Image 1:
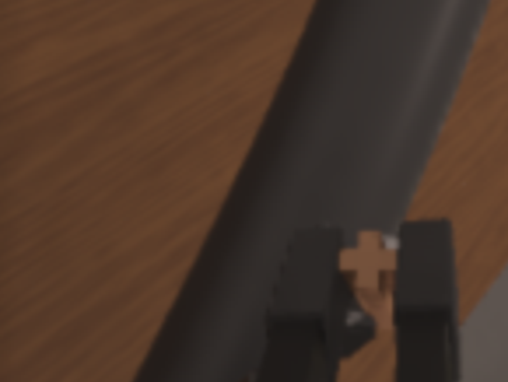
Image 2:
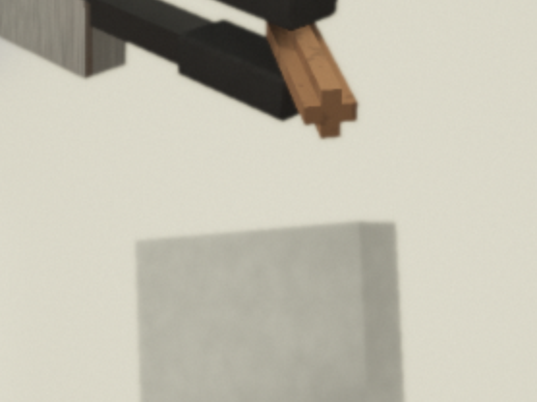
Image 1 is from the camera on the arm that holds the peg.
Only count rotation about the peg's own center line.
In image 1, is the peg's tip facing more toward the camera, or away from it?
away

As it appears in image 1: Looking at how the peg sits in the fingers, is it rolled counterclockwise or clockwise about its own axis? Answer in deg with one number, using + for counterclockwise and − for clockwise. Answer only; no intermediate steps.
-5

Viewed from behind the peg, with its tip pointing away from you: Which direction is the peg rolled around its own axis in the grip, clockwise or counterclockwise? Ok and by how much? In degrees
5 degrees clockwise

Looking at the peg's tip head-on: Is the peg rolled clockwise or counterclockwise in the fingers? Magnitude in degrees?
5 degrees counterclockwise
